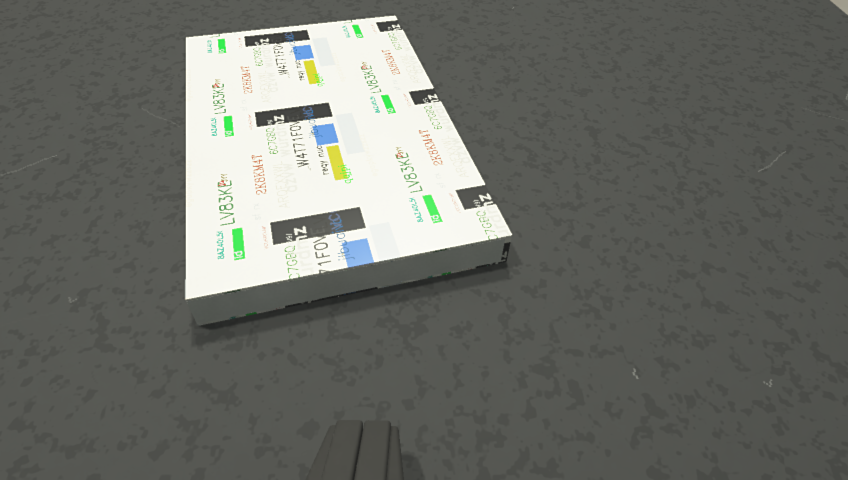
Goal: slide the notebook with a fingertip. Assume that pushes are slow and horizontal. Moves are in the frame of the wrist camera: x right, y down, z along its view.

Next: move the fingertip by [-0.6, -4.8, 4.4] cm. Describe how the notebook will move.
It slides along with almost no turn.

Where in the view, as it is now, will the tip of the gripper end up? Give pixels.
[361, 234]
